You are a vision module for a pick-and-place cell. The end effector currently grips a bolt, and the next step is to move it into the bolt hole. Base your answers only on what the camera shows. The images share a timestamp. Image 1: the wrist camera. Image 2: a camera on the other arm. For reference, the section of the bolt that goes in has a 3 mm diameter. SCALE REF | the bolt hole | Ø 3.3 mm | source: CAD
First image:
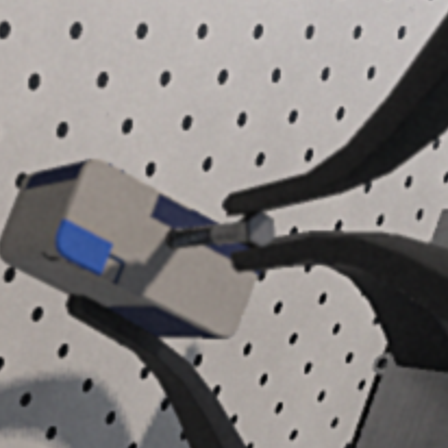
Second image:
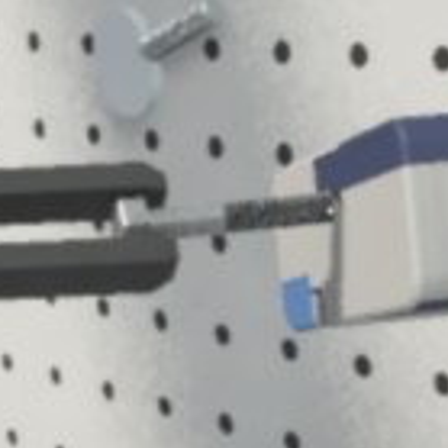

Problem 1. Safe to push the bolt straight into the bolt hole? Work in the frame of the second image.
Yes. It's lined up and straight, so push it straight in.
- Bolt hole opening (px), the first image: (175, 238)
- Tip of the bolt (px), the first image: (176, 238)
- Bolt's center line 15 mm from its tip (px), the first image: (239, 232)
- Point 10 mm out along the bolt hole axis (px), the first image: (215, 234)
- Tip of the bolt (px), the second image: (332, 207)
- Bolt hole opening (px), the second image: (337, 206)
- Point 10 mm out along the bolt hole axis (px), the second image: (230, 217)
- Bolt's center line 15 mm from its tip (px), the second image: (170, 223)
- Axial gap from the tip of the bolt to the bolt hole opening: 0.5 mm
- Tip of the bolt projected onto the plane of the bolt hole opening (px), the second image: (337, 207)
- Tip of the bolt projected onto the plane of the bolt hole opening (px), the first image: (174, 238)
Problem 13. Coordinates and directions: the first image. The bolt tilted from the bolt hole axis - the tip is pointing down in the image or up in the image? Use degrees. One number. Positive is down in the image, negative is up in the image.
0.0
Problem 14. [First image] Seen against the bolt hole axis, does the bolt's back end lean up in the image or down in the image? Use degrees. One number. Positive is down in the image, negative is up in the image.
0.0
